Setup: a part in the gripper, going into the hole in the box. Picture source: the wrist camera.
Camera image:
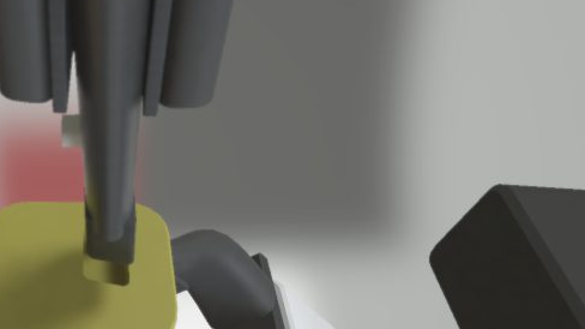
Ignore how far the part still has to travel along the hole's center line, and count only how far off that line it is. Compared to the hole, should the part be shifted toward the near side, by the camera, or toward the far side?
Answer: Toward the far side, 2.2 mm.

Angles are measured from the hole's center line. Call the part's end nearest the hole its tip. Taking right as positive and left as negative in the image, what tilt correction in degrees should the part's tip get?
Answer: -3°

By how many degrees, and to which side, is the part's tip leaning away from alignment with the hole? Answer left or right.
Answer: 3 degrees, right

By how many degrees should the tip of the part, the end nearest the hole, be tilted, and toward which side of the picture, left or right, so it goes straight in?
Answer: 3° to the left
